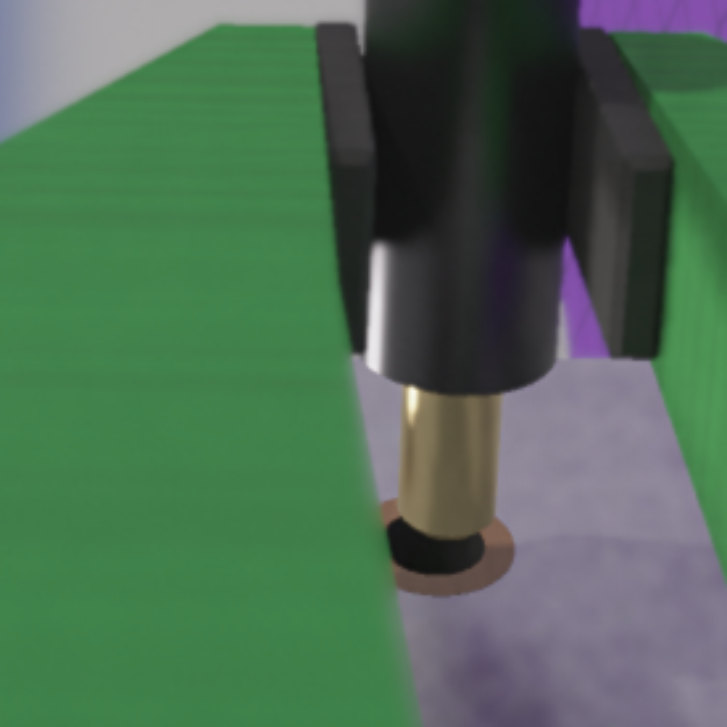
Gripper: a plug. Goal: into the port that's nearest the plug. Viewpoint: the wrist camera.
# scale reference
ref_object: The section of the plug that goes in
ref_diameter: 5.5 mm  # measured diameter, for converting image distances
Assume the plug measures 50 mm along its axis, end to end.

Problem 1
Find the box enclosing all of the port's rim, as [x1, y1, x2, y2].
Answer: [380, 512, 485, 576]

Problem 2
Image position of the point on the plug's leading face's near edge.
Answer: (445, 540)

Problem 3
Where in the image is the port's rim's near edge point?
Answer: (431, 576)

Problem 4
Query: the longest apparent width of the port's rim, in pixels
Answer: 106 px

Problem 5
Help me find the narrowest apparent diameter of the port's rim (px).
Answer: 64 px

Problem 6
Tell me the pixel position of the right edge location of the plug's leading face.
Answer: (480, 521)

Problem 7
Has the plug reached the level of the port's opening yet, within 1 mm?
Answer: no

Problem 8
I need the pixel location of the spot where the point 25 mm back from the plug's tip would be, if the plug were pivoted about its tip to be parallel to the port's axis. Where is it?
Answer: (459, 96)

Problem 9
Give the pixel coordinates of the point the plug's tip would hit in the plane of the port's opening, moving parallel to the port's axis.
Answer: (443, 584)

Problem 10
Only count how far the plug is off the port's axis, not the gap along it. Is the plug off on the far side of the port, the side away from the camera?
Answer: No

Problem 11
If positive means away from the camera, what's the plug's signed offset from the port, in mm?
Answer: -3.7 mm

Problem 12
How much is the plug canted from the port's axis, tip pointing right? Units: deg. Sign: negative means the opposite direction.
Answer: -1
